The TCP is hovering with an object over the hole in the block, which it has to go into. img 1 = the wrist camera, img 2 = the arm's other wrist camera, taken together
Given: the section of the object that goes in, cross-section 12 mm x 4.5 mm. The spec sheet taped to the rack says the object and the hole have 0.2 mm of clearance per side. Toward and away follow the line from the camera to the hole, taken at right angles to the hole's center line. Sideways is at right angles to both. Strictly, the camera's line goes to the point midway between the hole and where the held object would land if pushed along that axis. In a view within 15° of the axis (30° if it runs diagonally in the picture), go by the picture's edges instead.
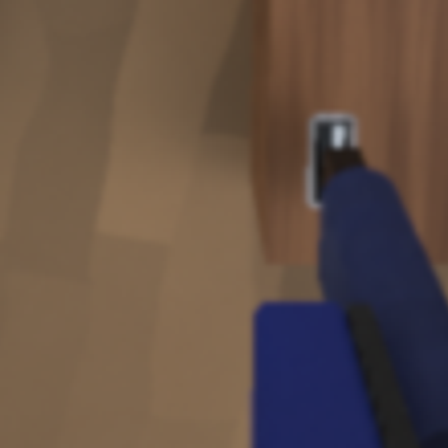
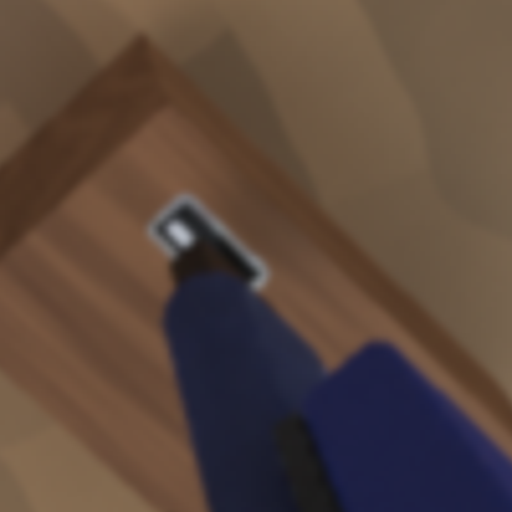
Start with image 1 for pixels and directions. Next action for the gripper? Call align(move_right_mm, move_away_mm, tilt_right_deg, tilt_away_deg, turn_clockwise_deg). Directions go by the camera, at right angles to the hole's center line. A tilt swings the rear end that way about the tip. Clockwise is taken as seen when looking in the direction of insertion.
align(0.1, 0.2, 0, 0, 0)
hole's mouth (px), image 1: [331, 162]
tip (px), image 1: [340, 188]
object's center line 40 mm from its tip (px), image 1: [412, 391]
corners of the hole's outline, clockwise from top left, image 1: [315, 119], [351, 119], [347, 203], [312, 203]
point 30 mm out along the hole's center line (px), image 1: [375, 284]
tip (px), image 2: [222, 286]
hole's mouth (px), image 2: [208, 252]
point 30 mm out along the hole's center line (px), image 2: [261, 405]
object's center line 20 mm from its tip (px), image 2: [259, 391]
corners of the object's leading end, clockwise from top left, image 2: [166, 262], [198, 233], [277, 309], [245, 337]
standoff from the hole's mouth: 7.9 mm
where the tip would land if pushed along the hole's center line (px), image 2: [210, 252]
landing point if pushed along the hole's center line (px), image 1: [330, 161]
